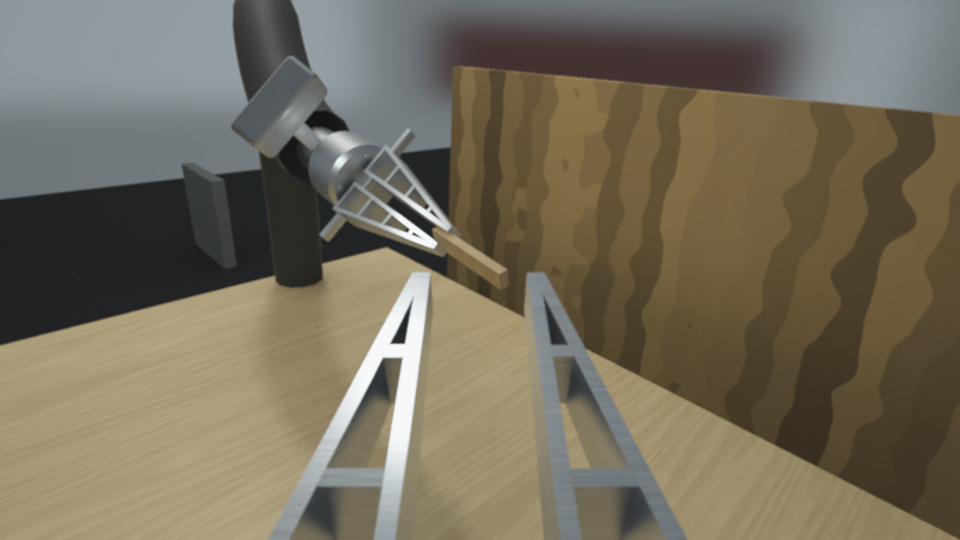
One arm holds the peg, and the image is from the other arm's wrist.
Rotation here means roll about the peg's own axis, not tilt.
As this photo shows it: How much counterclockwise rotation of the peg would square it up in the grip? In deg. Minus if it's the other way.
32
